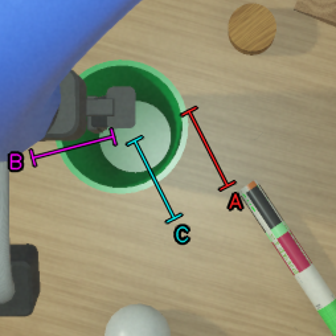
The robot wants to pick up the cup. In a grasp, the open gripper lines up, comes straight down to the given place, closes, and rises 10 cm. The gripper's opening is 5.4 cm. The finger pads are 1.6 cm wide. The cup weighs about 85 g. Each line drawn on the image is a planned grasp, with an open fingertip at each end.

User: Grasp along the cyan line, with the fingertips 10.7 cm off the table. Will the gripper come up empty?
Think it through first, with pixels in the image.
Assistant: Open fingertips: [134, 140] and [174, 218]
Way in: clear.
The fingers overlap it by 0.7 cm from their tips.
Width at the pads: 0.5 cm
Once gripped, the pads press on it about 10° from head-on.
Weight: about 85 g
Center of mass: [129, 132], 3.9 cm horizontally from the middle of where it's gripped
The pads can hold that.
Answer: No.
